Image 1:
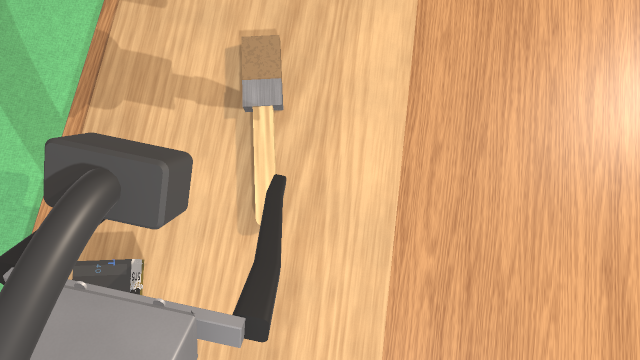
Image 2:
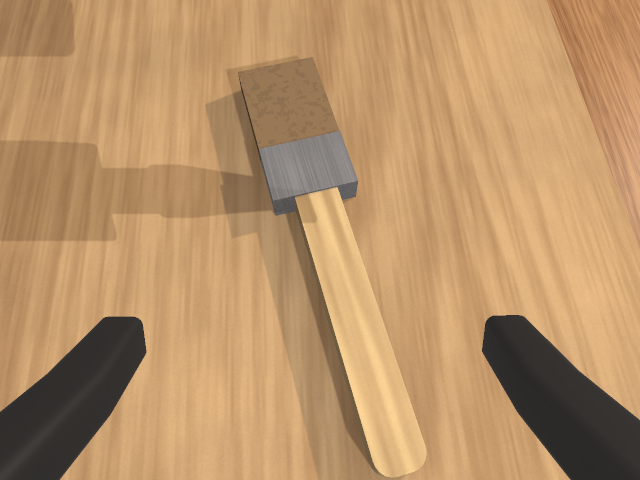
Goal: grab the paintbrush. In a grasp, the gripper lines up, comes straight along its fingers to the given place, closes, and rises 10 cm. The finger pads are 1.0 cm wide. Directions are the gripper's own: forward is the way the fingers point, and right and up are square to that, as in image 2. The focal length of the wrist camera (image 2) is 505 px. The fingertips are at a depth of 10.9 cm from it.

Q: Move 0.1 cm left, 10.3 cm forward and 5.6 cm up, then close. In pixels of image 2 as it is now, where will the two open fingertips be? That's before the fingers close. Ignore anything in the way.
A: (211, 60) and (408, 61)

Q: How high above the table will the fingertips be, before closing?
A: 4.8 cm

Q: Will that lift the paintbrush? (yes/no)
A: no
